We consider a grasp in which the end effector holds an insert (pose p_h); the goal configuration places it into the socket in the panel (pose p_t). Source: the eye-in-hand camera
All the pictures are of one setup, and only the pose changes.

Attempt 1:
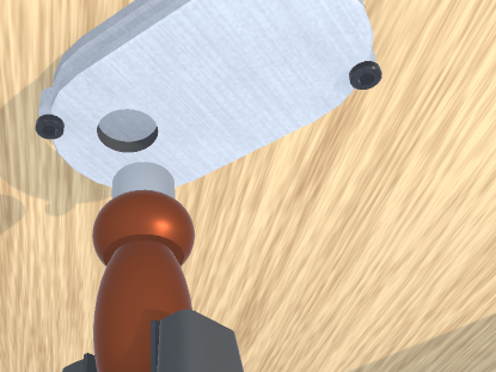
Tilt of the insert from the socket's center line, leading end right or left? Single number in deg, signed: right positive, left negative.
0
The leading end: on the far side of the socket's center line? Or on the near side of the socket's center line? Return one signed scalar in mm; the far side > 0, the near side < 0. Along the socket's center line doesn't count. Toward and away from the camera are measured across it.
+2.2
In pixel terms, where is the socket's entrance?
(127, 131)

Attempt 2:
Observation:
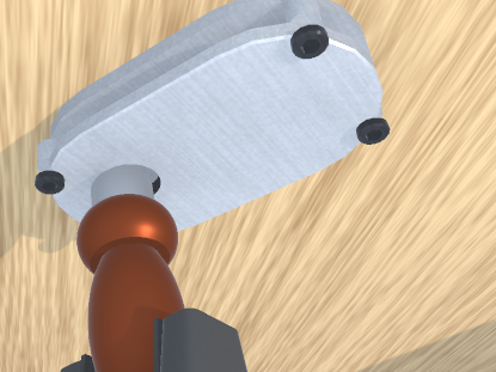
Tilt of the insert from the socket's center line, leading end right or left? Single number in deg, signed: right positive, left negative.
-4
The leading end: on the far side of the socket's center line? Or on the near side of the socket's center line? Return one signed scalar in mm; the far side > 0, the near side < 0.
-0.1
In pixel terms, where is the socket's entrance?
(129, 184)

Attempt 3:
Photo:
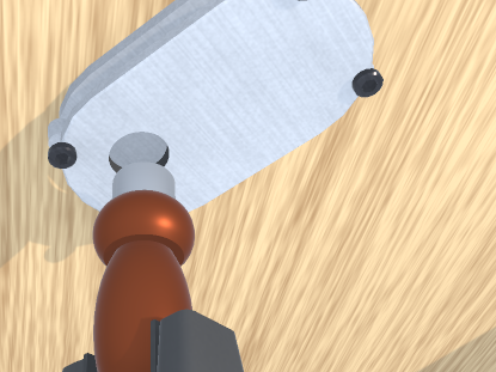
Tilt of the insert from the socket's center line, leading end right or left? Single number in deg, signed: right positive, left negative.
+8
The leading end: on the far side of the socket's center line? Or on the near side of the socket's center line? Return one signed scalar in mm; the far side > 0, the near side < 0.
+0.1
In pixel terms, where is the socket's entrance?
(139, 156)

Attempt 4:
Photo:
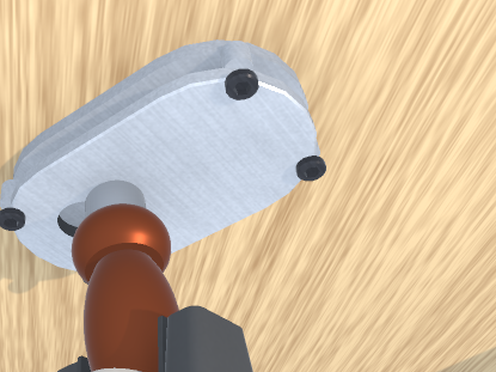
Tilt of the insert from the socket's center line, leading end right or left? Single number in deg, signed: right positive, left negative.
-4
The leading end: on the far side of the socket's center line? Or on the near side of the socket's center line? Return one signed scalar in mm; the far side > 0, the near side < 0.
-6.6
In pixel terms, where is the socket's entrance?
(87, 221)

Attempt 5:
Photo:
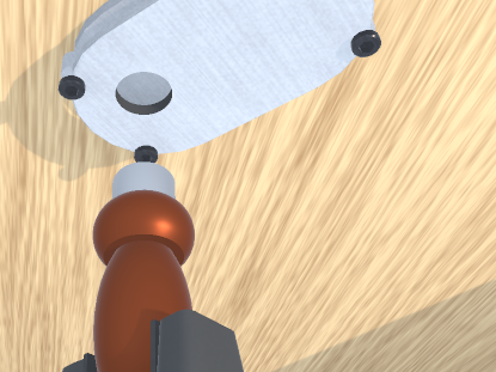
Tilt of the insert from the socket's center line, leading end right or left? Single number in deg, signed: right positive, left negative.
0
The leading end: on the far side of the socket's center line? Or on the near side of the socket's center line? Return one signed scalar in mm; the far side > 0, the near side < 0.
0.0
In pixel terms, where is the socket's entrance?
(143, 94)

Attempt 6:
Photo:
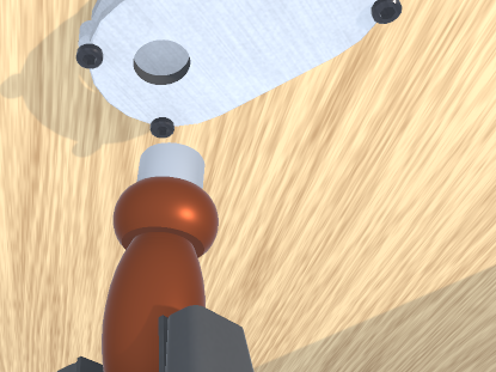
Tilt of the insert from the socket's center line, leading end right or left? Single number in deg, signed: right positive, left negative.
+7
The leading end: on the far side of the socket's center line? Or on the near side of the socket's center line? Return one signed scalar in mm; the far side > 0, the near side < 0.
-2.1
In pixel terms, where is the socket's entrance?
(161, 63)

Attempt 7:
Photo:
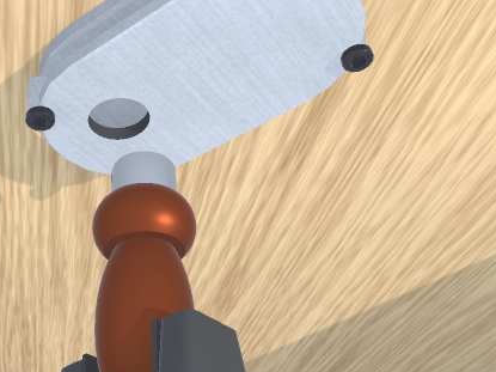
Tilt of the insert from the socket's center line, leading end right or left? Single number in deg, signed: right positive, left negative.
+4
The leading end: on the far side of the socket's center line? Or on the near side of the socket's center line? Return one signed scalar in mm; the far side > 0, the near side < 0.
+0.5
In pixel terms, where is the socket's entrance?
(119, 119)
